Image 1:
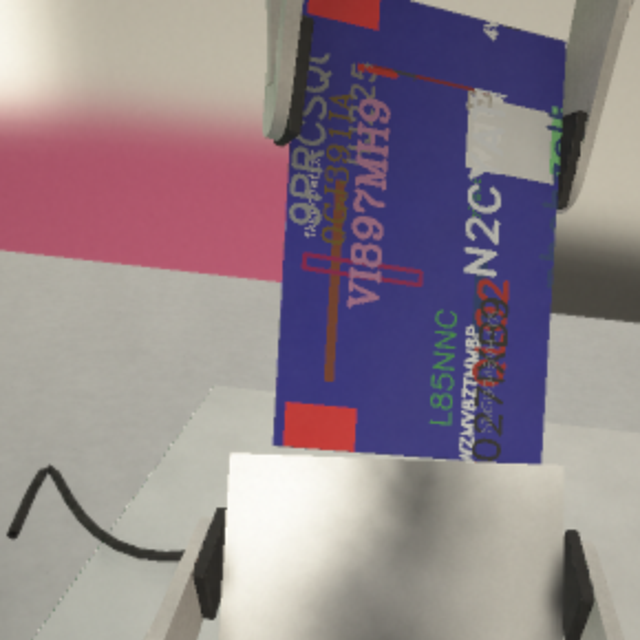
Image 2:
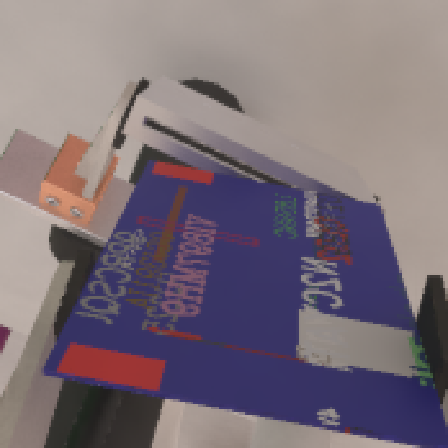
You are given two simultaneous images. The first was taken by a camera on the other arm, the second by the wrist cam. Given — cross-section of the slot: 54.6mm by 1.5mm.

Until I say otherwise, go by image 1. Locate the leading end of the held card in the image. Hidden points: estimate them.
(413, 456)
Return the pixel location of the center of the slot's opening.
(396, 464)
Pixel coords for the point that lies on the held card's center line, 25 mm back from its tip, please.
(421, 327)
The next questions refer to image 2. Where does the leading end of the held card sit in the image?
(264, 183)
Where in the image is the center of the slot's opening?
(253, 172)
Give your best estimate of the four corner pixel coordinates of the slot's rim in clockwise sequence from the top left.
(149, 120), (357, 218), (354, 223), (147, 126)
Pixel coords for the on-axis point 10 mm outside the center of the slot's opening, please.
(253, 182)
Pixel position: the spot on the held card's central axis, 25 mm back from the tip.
(261, 226)
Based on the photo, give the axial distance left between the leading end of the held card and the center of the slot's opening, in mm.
1.3
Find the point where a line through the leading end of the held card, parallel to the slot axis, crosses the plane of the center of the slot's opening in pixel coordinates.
(264, 182)
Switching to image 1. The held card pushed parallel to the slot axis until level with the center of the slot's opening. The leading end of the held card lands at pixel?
(413, 463)
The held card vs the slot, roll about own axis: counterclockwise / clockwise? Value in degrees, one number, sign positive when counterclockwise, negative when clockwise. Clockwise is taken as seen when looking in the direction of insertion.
15
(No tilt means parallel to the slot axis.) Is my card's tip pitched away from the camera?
Yes.
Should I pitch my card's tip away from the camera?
No.
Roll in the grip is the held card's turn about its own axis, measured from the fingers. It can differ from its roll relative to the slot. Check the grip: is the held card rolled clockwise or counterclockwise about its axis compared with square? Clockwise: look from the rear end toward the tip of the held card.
clockwise
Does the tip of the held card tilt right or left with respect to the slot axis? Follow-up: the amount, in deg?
2 deg left
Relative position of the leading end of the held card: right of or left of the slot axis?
right
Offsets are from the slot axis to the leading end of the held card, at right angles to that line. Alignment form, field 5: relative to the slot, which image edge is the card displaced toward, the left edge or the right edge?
Right edge
